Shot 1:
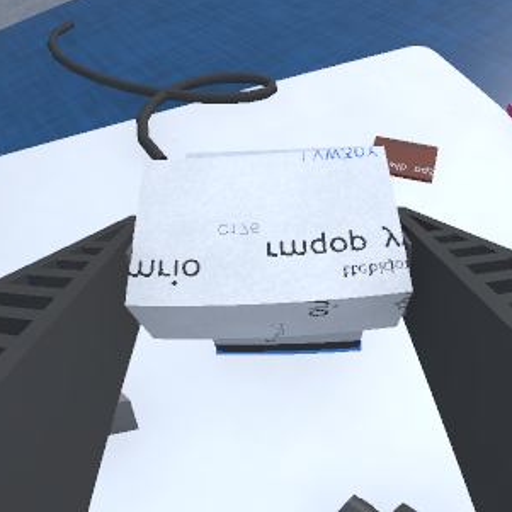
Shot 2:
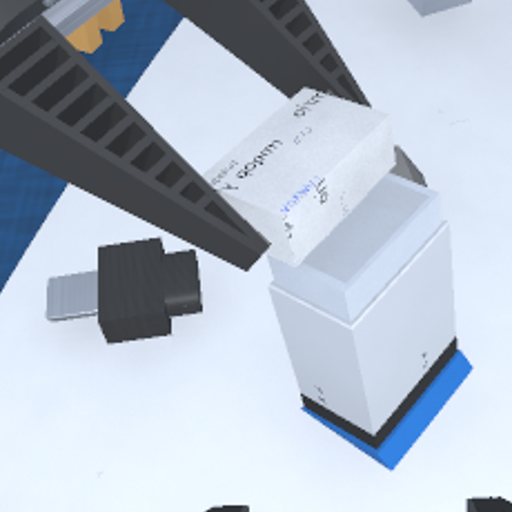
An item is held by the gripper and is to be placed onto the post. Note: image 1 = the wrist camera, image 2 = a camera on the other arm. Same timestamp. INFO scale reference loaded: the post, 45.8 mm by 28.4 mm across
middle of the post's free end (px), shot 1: (274, 196)
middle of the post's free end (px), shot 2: (354, 222)
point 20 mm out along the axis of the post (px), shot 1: (268, 144)
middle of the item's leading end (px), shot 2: (305, 196)
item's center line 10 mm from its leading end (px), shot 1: (268, 246)

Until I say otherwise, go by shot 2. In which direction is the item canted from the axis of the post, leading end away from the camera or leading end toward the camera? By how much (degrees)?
0°
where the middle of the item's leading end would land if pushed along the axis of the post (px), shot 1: (271, 269)
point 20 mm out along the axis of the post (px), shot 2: (345, 169)

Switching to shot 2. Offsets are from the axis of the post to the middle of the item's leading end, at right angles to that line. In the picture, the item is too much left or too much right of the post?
Too much left
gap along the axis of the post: 1 mm
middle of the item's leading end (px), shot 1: (271, 267)

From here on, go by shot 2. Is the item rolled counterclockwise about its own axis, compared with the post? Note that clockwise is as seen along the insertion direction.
yes
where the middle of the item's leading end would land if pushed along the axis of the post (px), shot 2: (306, 199)
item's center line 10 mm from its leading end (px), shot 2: (300, 171)

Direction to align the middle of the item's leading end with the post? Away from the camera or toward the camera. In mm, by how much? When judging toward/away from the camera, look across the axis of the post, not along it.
14 mm toward

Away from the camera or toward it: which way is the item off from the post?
away

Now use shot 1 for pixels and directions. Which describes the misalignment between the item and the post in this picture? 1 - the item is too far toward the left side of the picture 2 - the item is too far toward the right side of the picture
1
